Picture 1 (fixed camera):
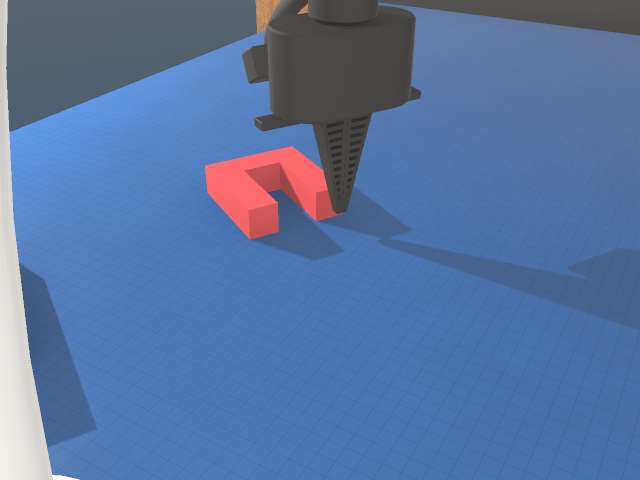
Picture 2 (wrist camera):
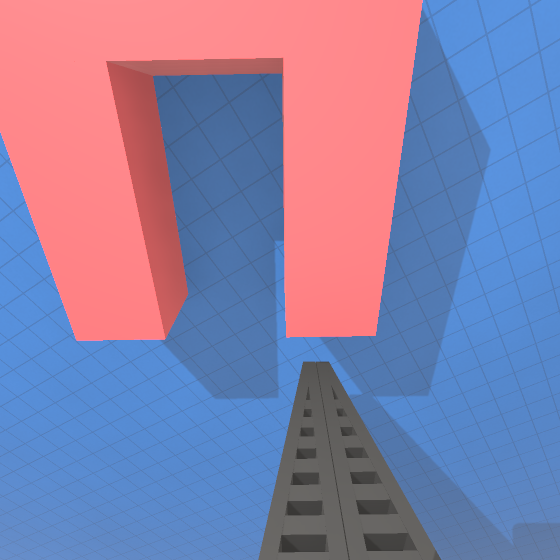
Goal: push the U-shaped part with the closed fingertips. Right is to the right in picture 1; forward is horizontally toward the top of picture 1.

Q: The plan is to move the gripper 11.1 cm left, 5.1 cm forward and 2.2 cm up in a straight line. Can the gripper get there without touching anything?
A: No
